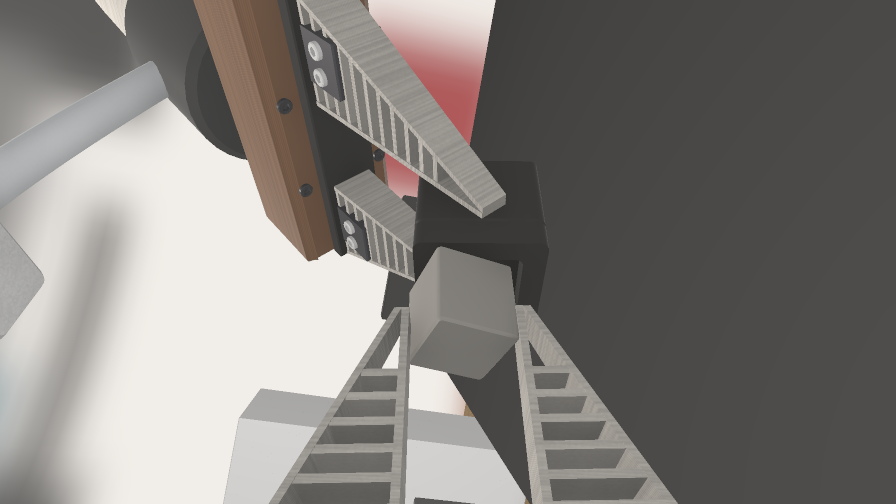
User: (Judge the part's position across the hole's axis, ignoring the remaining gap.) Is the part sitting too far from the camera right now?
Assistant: No
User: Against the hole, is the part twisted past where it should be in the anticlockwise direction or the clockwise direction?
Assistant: clockwise
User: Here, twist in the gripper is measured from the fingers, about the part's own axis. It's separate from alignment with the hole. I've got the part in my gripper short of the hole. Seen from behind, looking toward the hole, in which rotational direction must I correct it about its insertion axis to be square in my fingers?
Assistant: Counter-clockwise
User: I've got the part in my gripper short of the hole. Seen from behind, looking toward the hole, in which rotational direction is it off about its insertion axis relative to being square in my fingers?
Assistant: Clockwise
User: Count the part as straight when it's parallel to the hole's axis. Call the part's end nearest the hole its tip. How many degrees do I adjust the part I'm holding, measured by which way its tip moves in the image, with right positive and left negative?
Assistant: 2.0°
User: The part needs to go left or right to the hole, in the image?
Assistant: Right
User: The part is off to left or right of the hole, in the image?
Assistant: Left
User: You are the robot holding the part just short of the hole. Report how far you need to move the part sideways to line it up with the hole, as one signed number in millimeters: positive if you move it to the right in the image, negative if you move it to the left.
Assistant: +4.9 mm
